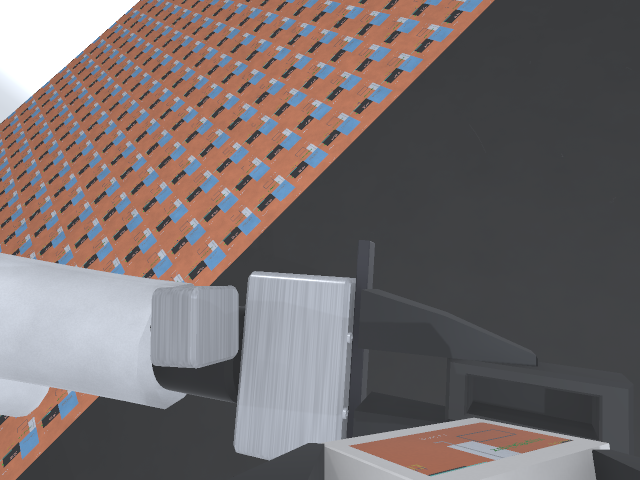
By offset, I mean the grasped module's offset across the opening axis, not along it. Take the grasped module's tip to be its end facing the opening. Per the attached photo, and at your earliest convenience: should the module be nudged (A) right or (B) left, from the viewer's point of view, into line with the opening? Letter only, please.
B
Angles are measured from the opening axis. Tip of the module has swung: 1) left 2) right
2
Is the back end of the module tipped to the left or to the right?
left
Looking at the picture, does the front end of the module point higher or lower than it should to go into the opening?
lower
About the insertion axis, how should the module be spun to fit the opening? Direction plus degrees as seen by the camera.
CW 9°
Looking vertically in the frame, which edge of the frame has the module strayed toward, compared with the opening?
The bottom edge
